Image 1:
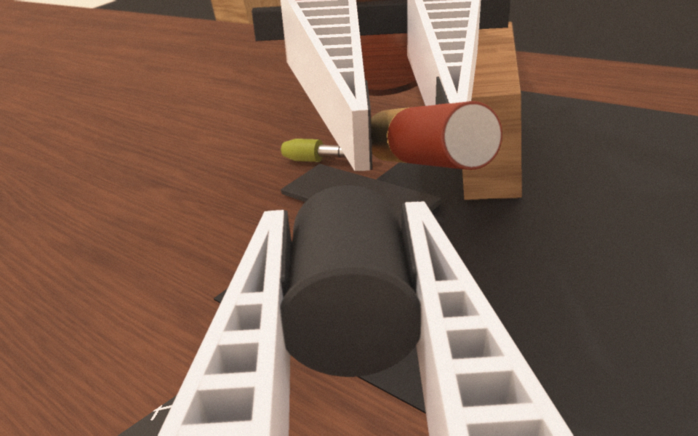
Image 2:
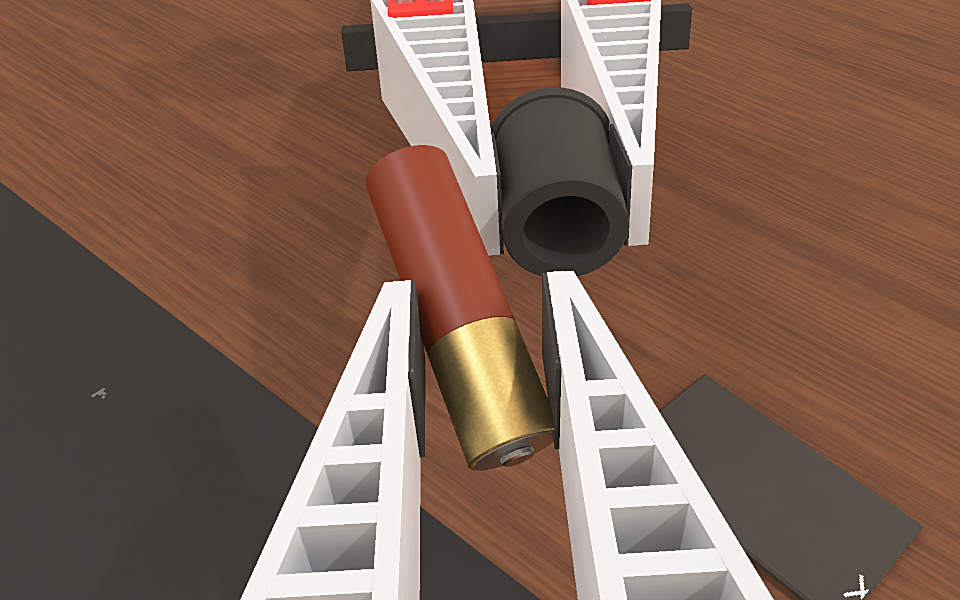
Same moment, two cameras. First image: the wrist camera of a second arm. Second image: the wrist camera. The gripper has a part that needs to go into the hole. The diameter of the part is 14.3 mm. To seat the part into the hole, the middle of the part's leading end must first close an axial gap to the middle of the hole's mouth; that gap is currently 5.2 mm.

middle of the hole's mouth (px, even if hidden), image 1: [346, 230]
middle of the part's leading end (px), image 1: [473, 135]
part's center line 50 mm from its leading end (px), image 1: [388, 135]
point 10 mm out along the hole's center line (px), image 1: [346, 205]
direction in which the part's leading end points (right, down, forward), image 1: [0.29, 0.12, -0.95]
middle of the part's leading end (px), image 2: [406, 170]
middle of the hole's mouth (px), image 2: [566, 231]
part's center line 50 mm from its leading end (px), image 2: [515, 452]
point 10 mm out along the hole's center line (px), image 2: [572, 266]
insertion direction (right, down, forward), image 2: [-0.04, -0.67, 0.74]
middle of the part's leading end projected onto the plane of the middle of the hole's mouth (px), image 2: [407, 153]
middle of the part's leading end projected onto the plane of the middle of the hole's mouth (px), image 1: [477, 147]

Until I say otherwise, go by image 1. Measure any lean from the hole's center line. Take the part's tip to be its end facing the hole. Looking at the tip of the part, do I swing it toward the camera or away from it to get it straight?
Away

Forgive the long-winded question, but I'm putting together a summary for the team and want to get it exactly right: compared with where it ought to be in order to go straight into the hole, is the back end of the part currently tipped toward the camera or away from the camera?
Away

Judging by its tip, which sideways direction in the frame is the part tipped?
Right

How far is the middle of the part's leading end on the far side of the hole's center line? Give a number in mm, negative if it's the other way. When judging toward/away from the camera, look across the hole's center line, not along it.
-13.6

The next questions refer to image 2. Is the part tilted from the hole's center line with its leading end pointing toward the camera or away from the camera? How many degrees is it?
toward, 25°

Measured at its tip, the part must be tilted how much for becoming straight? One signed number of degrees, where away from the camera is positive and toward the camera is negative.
+25°
